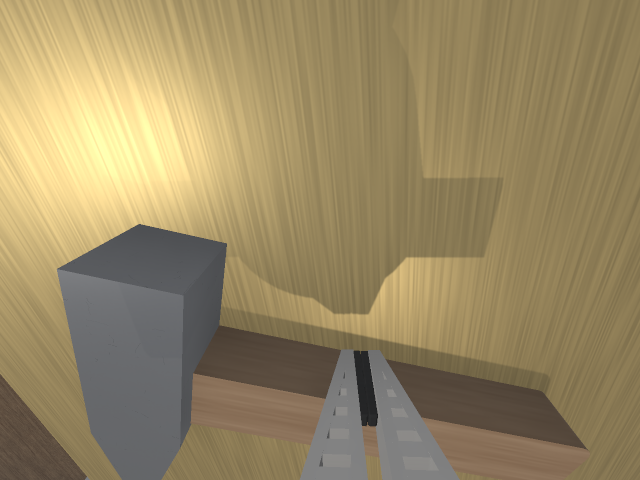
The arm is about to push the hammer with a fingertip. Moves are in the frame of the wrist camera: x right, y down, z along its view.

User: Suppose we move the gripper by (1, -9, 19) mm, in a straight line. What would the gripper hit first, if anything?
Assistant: The table

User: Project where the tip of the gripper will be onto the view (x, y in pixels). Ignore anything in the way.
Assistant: (355, 315)

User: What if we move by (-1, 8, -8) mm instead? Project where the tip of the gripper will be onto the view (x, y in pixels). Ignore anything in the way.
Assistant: (361, 391)

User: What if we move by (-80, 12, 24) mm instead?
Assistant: (169, 357)
